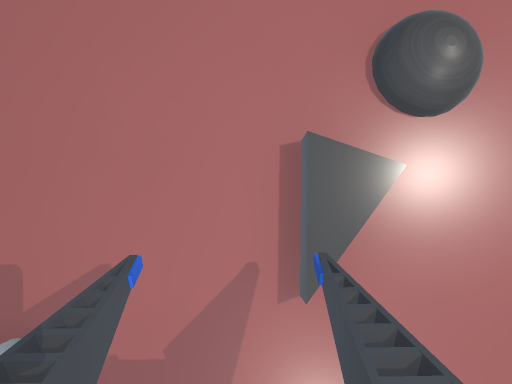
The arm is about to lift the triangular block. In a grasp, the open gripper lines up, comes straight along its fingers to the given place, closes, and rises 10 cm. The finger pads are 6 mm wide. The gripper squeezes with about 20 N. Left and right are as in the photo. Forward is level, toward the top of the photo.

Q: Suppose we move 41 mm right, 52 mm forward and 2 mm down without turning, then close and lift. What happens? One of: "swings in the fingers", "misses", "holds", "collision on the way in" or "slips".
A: misses
